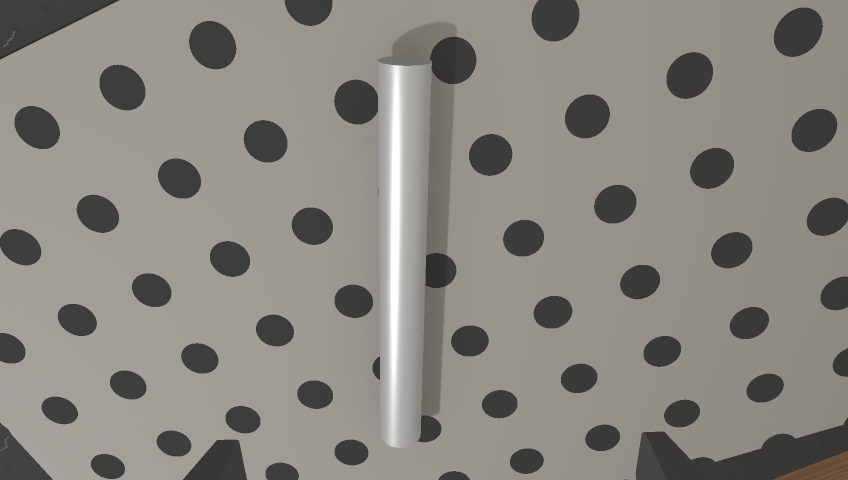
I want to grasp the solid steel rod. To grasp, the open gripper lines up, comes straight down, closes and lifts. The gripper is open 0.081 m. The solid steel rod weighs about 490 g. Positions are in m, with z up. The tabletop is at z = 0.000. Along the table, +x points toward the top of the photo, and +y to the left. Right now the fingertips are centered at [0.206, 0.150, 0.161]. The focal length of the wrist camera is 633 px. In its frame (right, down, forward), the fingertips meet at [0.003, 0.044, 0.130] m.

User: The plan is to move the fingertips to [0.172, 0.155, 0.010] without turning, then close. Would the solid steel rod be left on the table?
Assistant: No.

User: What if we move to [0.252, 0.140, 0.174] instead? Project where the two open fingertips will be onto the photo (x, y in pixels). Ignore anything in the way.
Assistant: [247, 294] and [770, 282]

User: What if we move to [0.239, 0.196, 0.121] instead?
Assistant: [79, 232] and [415, 224]

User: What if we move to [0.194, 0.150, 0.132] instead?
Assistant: [278, 407] and [596, 401]

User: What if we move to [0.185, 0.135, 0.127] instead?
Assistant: [340, 420] and [643, 415]
